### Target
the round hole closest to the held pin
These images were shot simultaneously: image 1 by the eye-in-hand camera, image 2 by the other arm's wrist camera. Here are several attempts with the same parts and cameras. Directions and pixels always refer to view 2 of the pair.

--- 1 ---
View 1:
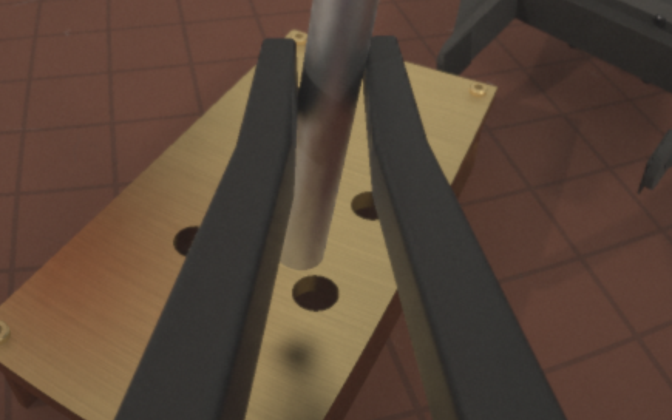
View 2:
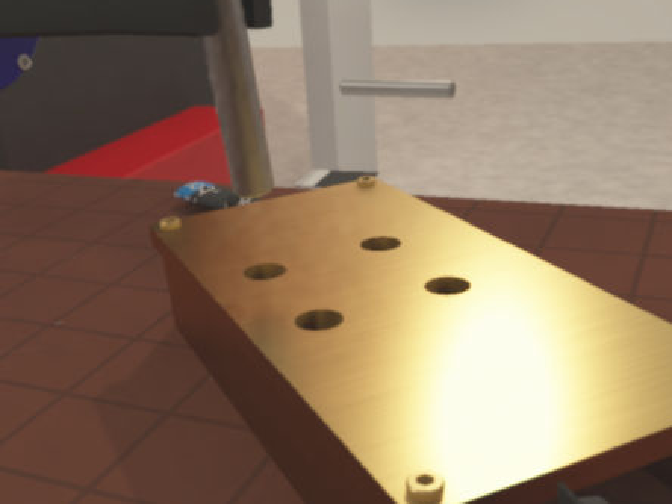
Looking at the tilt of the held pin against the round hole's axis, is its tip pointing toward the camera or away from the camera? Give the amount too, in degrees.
away, 4°
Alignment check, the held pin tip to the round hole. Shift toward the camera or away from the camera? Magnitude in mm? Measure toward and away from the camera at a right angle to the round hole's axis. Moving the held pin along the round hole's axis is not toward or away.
toward, 6.3 mm
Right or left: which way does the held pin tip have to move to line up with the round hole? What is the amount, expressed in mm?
right, 0.3 mm
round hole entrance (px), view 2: x=264, y=271
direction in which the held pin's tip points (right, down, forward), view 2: [0.15, 0.83, 0.54]

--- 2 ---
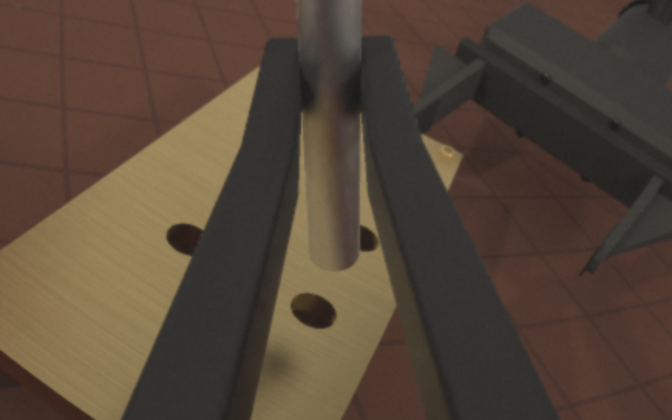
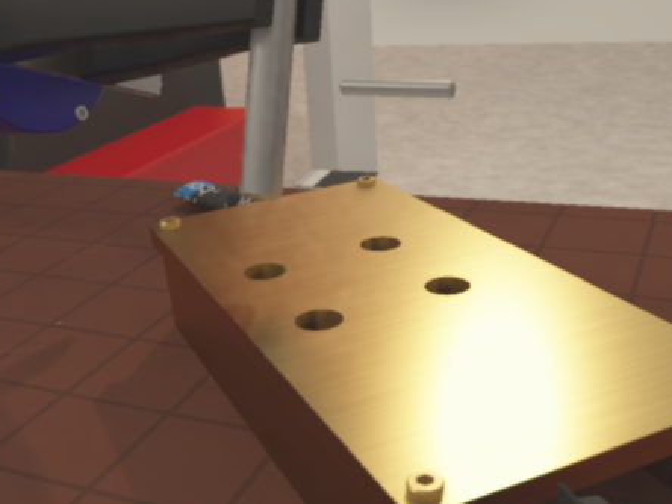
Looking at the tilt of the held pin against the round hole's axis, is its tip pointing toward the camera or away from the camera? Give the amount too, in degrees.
toward, 19°
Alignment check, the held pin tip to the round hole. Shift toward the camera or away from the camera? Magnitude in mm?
toward, 1.8 mm
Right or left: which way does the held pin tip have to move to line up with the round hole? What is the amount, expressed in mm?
left, 0.8 mm
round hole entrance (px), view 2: x=264, y=271
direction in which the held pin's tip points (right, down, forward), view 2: [-0.09, 0.99, 0.15]

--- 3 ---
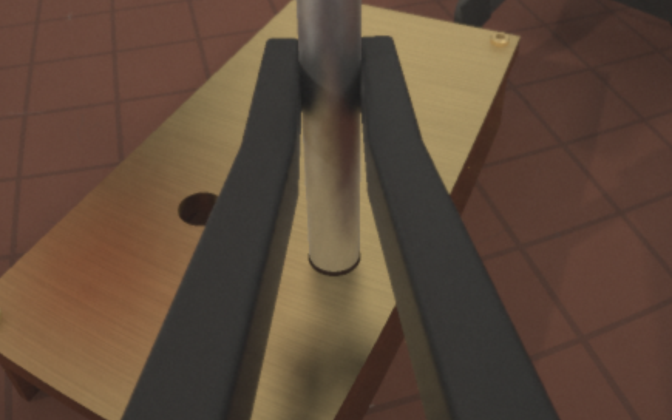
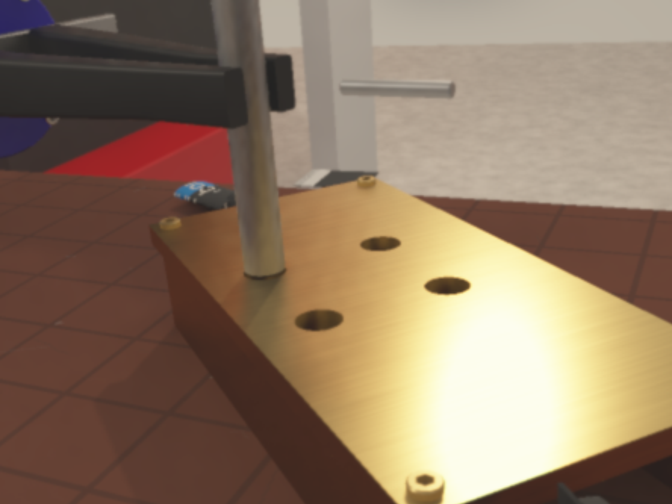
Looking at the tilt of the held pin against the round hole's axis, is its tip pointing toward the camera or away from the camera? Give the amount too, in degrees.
0°
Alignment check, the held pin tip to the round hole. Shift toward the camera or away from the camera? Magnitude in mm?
away, 0.1 mm
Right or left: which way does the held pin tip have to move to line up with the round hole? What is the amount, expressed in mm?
left, 0.1 mm
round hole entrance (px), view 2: x=264, y=271
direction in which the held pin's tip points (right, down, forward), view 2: [0.08, 0.88, 0.47]

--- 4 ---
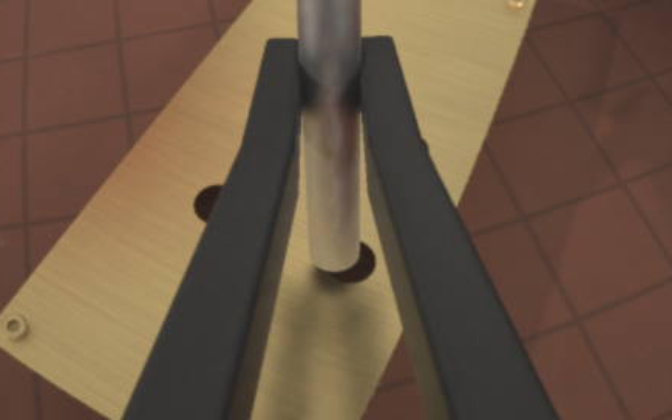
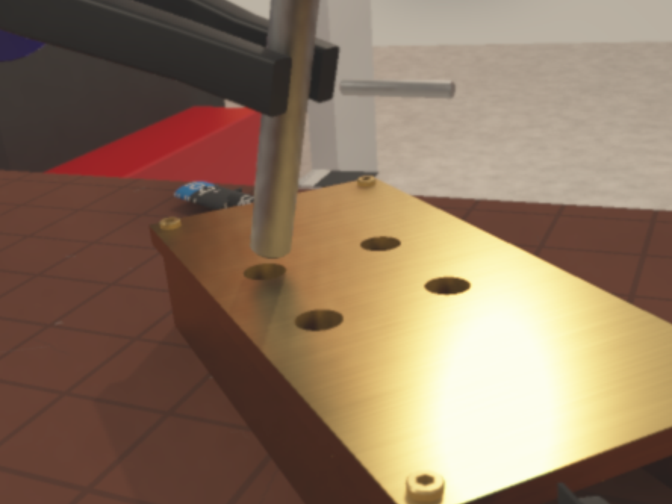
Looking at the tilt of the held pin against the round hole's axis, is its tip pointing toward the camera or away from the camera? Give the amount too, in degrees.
away, 8°
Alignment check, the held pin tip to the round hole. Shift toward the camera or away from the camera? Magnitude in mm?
toward, 3.2 mm
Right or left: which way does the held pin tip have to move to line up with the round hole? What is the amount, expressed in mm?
left, 2.0 mm
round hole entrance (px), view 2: x=264, y=271
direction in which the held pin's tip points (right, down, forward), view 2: [-0.11, 0.81, 0.58]

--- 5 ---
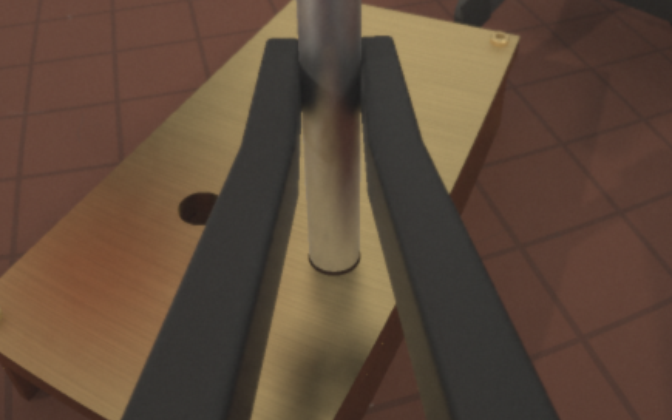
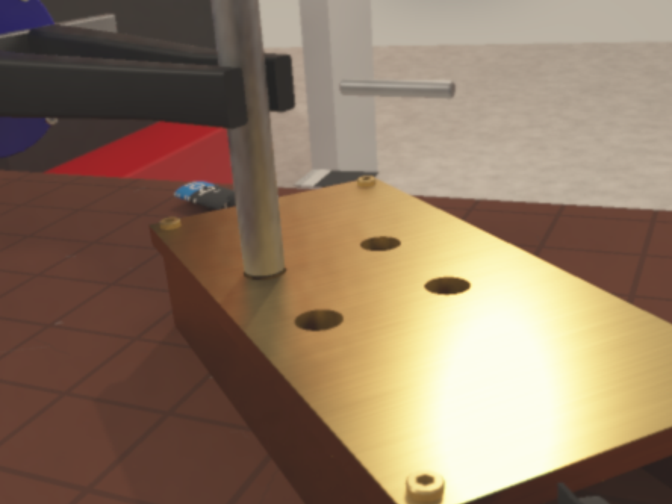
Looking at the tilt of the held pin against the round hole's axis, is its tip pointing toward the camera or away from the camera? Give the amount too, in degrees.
0°
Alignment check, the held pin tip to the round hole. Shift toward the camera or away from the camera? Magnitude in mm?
0.0 mm
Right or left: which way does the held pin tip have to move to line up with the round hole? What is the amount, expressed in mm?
0.0 mm
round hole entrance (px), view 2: x=264, y=271
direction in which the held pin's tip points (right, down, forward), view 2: [0.08, 0.88, 0.47]

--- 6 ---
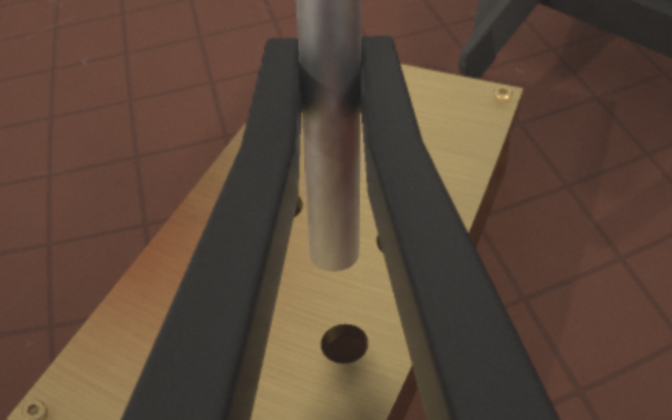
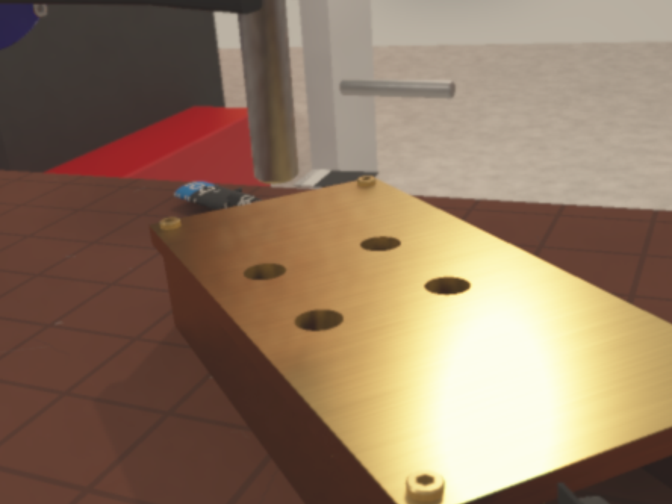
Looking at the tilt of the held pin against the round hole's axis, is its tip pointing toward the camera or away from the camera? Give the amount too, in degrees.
away, 5°
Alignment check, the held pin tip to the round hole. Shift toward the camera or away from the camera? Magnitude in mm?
away, 5.0 mm
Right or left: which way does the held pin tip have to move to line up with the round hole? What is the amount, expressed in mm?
left, 5.4 mm
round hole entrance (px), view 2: x=264, y=271
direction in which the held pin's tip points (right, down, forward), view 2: [0.07, 0.83, 0.55]
